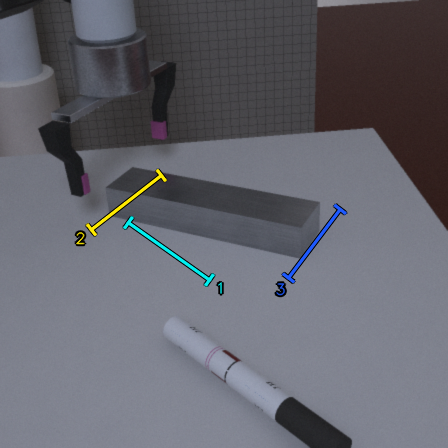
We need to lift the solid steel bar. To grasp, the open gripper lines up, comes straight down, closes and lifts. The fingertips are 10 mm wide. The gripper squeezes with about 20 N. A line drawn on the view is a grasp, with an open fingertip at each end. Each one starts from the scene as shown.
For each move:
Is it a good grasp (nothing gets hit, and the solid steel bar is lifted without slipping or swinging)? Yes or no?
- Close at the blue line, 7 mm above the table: No
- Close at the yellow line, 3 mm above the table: No
